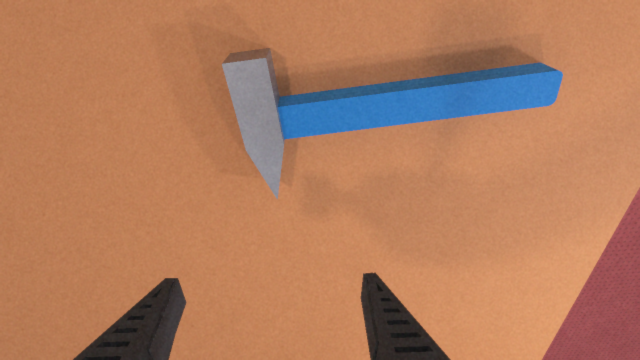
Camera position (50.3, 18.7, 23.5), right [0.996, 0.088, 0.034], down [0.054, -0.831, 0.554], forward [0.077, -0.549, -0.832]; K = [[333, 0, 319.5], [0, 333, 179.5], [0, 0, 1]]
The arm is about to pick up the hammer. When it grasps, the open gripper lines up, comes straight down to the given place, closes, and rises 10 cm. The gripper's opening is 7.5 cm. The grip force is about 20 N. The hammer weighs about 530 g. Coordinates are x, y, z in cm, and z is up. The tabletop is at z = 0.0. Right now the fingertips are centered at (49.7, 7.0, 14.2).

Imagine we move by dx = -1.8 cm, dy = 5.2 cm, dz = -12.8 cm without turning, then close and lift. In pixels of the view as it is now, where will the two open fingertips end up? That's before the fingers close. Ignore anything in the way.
(203, 73) and (319, 72)

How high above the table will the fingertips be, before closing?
1.5 cm

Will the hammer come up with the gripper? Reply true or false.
true

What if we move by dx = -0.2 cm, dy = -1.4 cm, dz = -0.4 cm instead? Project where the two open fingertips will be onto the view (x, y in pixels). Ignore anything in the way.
(186, 302) and (352, 298)

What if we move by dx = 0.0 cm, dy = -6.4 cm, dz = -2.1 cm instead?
(209, 331) and (339, 327)

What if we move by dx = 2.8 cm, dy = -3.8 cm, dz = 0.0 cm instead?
(252, 342) and (405, 337)
